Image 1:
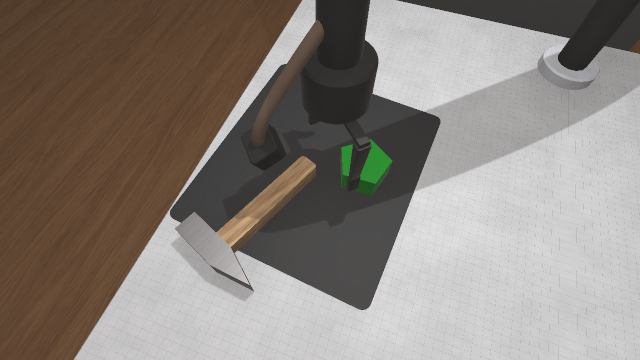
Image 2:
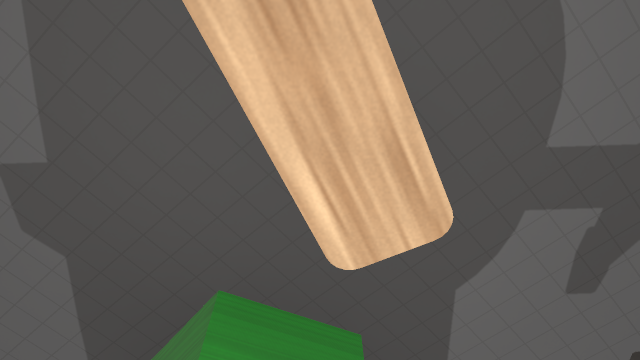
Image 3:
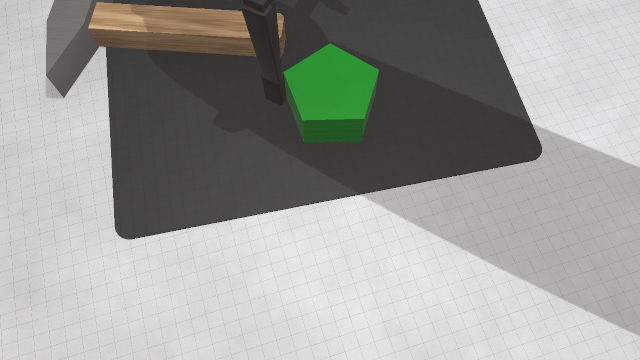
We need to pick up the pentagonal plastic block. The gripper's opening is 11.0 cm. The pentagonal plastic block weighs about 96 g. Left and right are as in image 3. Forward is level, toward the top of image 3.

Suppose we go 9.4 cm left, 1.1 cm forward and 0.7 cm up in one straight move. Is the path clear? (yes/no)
yes
